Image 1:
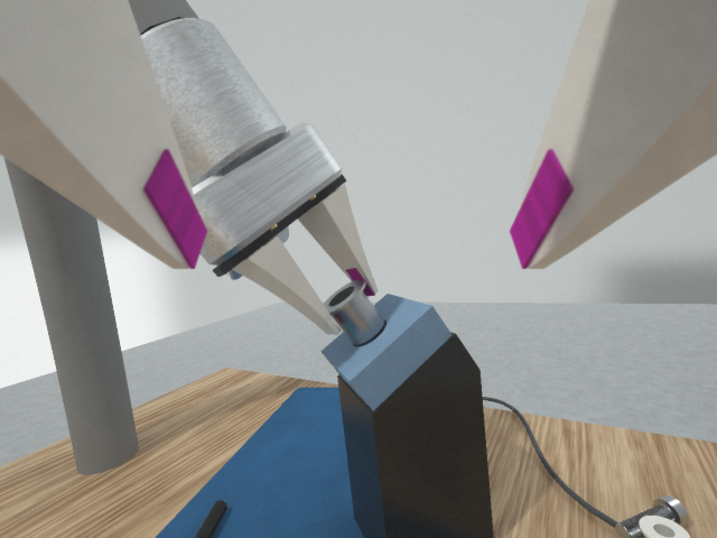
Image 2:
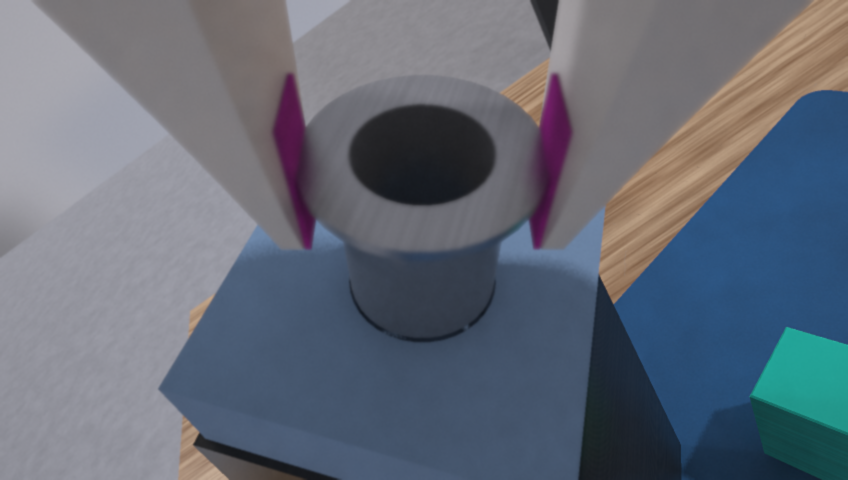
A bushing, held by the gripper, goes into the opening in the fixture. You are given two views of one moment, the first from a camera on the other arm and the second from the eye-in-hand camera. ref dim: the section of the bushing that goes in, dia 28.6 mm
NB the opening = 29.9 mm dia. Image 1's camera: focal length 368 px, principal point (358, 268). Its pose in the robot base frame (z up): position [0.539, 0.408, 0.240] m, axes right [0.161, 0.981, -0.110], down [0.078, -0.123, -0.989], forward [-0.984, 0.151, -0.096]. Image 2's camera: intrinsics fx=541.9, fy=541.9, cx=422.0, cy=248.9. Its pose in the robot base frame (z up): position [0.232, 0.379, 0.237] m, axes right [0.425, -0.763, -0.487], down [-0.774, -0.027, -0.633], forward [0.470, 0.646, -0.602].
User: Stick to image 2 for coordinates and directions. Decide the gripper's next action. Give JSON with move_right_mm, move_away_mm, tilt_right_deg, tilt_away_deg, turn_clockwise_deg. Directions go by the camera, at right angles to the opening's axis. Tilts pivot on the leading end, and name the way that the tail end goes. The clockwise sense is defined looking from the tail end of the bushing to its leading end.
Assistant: {"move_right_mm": 0.0, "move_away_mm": 0.5, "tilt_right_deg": 0, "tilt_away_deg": 0, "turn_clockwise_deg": 0}
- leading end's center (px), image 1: (367, 330)
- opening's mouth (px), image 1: (369, 332)
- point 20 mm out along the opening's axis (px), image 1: (354, 311)
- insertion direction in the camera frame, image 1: [0.56, 0.79, 0.25]
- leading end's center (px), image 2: (422, 274)
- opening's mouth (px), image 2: (422, 277)
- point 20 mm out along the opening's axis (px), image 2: (422, 212)
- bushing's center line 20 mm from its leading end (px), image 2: (422, 208)
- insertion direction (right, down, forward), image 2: [0.00, 0.61, 0.79]
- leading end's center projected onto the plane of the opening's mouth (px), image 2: (422, 279)
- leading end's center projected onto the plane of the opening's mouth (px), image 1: (369, 332)
